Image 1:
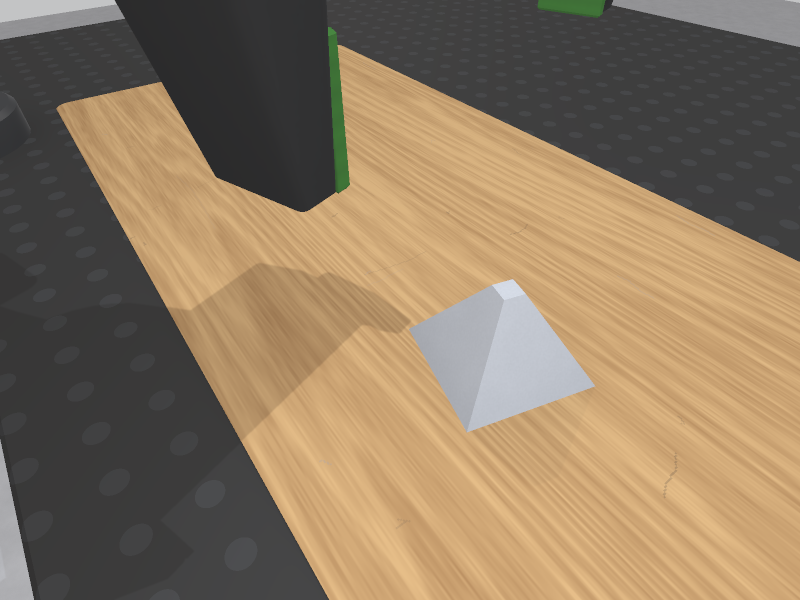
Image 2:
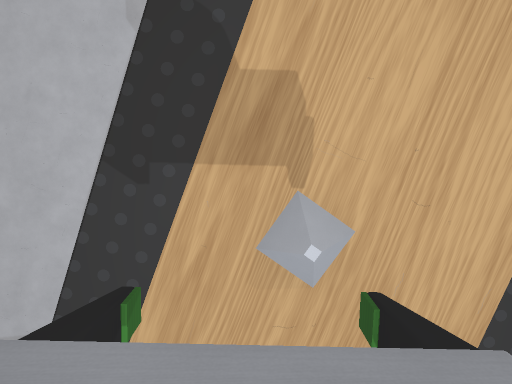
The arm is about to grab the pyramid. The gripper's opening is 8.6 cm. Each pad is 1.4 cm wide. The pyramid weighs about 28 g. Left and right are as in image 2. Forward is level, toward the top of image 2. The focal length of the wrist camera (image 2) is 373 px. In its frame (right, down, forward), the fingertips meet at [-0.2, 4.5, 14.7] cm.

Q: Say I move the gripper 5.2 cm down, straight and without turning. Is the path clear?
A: Yes.

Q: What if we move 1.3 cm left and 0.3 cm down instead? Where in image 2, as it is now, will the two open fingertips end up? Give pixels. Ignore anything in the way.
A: [110, 302] and [325, 307]

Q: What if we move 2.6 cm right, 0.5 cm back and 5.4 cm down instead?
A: [220, 271] and [379, 275]

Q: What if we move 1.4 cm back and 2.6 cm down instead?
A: [159, 310] and [342, 314]

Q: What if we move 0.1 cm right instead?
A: [144, 304] and [362, 308]
